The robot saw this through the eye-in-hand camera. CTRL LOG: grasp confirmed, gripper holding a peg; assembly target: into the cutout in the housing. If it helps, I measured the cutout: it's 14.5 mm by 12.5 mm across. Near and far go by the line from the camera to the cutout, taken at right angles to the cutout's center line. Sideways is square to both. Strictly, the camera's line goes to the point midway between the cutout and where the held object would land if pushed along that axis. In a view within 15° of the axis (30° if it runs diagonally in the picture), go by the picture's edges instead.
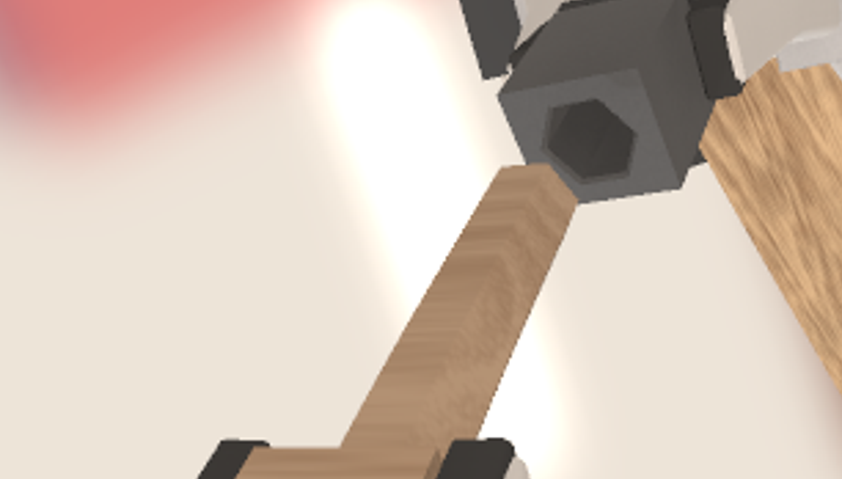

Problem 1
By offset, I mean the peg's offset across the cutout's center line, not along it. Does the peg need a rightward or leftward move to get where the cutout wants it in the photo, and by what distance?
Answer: Rightward, 3 mm

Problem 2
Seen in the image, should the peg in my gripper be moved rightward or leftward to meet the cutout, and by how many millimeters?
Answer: Rightward, 3 mm

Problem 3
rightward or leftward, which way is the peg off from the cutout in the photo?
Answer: leftward

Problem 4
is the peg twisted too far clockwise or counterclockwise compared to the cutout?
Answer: clockwise

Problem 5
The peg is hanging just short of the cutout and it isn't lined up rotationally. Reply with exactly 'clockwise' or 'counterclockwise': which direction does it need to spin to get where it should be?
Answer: counterclockwise

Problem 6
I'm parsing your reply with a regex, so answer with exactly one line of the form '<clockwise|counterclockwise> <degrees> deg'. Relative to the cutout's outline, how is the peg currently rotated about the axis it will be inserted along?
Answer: clockwise 9 deg

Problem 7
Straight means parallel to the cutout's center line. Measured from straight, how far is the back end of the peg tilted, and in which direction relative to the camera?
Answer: 9°, toward the camera

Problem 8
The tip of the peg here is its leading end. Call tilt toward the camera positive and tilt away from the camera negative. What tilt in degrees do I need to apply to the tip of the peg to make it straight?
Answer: +9°
